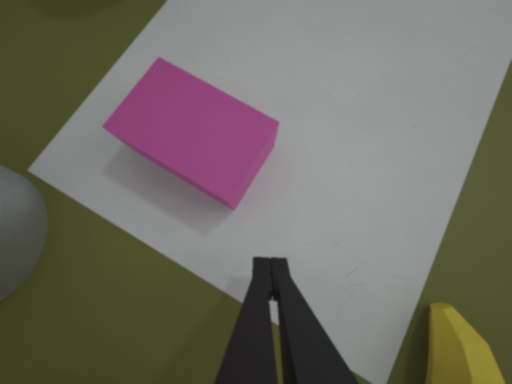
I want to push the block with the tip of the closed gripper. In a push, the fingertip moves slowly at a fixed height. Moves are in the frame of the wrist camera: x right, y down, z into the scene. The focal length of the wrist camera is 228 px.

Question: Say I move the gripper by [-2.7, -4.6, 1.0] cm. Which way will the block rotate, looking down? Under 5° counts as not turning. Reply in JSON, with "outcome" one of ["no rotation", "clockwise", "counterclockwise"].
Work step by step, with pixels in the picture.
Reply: The push goes from [269, 261] to [225, 183].
In the picture, it goes mostly up.
The center of mass is at [198, 138]. Projected to the push's height, it's at [195, 132].
The push's line passes through the center of mass.
Pushing up, through the center of mass, slides it with almost no turn.
Answer: {"outcome": "no rotation"}

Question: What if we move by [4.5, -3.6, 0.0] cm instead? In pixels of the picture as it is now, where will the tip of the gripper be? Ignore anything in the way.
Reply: [346, 199]

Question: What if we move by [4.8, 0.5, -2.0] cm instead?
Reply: [368, 283]
